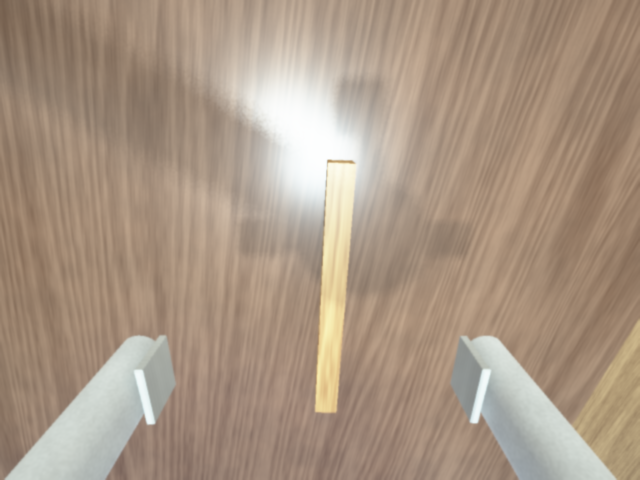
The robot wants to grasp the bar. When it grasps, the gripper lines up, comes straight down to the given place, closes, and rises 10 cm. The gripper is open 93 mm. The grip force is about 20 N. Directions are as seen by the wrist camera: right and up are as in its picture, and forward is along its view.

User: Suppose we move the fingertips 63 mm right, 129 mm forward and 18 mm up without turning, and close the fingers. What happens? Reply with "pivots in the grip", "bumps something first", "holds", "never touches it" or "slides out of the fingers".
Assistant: bumps something first
